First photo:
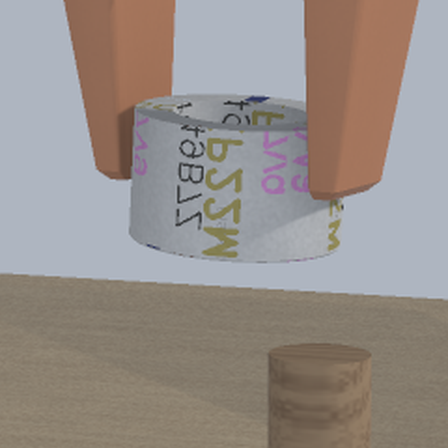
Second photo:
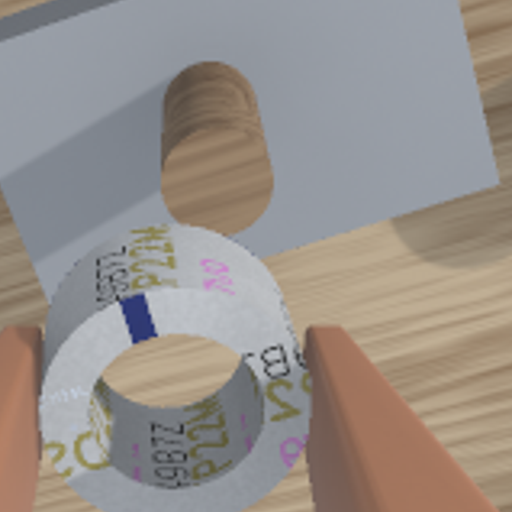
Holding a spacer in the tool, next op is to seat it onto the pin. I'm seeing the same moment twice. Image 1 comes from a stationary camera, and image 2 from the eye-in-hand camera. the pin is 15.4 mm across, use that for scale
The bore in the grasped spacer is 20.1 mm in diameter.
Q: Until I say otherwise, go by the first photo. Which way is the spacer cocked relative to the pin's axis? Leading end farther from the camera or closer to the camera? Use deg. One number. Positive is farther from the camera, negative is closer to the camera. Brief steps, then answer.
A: Leading end at (234, 239)
10 mm back along its center line: (237, 173)
If it were straight, that would be at (234, 172)
The difference has a component of 0.4 px closer to the camera
At about 1.02 px/mm, that's 0.4 / 1.02 = 0.4 mm
Its back end leans asin(0.4 / 10) = 2° that way, so its leading end points farther from the camera
Answer: 2
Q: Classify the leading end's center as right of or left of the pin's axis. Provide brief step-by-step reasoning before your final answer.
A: Leading end at (234, 239), pin at (319, 353)
Gap along the axis ≈ 18.8 mm
Pushed straight on, it lands at (233, 364)
Its miss has a component of 86.0 px left
Scale that way ≈ 6.75 px/mm
Offset = 86.0 / 6.75 = 12.7 mm
Answer: left
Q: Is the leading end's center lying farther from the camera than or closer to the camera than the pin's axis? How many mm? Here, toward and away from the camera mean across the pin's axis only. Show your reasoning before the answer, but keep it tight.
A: The first photo: leading end at (234, 239), pin at (319, 353)
The second photo: leading end at (167, 338), pin at (217, 183)
Let g be the gap along the axis, d the offset away from the first photo's camera, and s the offset to the right in the first photo
s ≈ -12.8 mm
In the first photo it looks 16.5 mm out along the axis: 0.98 g + 0.21 d = 16.5
In the second photo it looks 18.7 mm out along the axis: 0.32 g - 0.87 d - 0.37 s = 18.7
Solving: g = 18.8 mm, d = -9.1 mm
Answer: closer, 9.1 mm
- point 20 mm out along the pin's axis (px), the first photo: (321, 222)
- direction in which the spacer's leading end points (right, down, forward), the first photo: [-0.03, 0.99, 0.16]
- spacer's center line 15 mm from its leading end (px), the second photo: (174, 396)
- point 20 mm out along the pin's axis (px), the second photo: (222, 237)
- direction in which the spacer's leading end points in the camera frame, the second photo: [-0.06, -0.45, 0.89]
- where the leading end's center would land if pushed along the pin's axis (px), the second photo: (168, 279)
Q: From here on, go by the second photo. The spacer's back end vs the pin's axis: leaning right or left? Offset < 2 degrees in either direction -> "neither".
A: right
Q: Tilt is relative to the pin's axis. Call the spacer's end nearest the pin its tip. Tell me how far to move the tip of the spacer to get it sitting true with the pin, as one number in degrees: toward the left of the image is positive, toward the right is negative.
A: -3°
